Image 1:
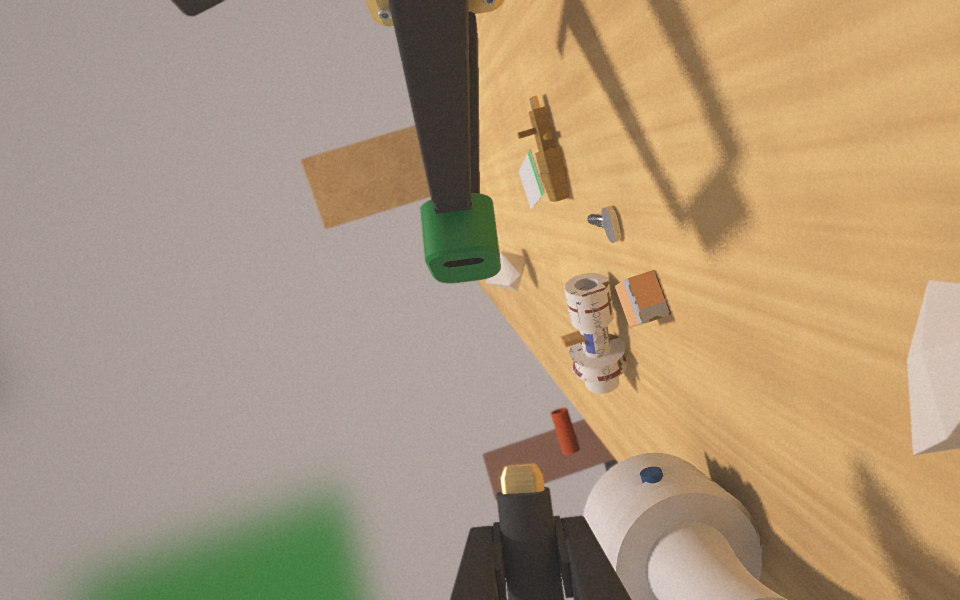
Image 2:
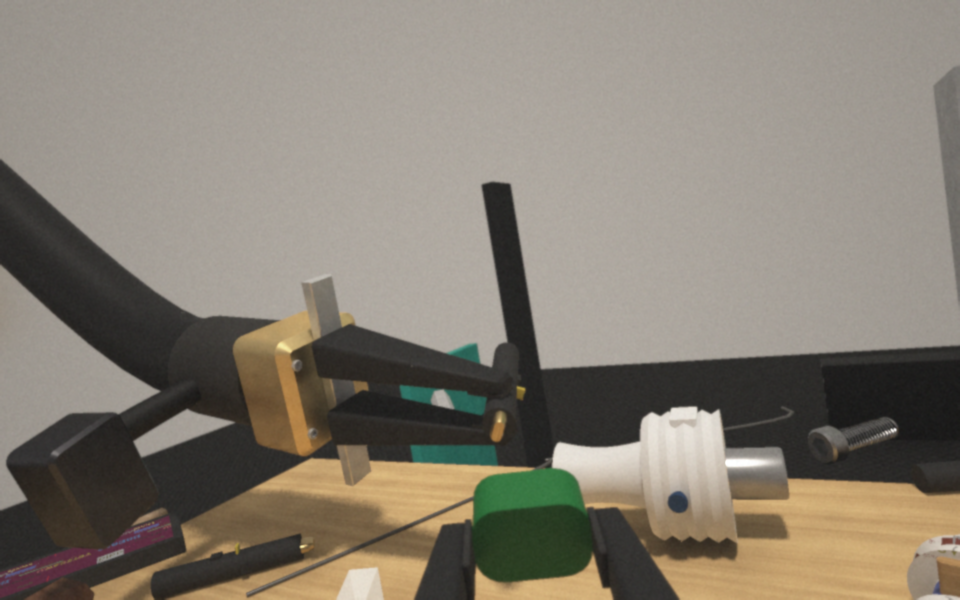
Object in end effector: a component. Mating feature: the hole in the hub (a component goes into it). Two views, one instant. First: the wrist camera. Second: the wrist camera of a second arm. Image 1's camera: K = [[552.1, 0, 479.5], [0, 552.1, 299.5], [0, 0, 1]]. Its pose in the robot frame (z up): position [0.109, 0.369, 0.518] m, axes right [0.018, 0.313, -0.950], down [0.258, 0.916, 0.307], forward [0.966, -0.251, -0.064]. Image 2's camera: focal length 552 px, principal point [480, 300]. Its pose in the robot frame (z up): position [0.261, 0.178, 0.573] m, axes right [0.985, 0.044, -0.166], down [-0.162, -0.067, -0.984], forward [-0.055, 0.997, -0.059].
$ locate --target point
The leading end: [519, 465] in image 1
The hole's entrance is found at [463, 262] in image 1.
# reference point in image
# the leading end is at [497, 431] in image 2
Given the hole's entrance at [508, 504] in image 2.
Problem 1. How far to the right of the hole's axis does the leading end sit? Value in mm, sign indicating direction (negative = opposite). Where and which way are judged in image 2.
-2.0
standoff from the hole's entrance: 54.3 mm
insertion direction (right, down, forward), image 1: [-0.11, -0.96, 0.26]
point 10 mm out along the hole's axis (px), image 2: [506, 482]
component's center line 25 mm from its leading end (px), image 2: [501, 400]
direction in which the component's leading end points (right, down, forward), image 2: [-0.09, 0.28, -0.96]
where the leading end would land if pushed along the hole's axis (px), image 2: [502, 532]
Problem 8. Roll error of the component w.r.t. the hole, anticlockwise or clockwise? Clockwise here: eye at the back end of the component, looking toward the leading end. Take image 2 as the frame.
anticlockwise
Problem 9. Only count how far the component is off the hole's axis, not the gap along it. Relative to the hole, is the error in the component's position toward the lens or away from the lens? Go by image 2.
Away from the lens
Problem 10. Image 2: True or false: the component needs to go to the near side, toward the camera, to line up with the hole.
True
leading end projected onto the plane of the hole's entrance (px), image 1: [493, 255]
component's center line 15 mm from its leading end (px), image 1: [527, 530]
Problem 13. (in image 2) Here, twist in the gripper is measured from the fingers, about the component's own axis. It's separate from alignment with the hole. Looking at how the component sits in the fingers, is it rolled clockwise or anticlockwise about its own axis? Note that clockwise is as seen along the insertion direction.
anticlockwise
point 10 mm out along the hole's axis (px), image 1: [467, 297]
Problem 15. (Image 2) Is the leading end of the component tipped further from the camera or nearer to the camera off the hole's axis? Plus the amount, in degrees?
further, 1°
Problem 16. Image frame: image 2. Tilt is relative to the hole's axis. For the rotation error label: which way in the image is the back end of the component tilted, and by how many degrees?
Right, 5°
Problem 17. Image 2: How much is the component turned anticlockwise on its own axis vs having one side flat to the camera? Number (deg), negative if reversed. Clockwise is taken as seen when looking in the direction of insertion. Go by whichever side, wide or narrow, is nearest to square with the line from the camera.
8
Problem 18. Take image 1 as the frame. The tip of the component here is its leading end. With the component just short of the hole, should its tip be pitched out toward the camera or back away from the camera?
Back away from the camera
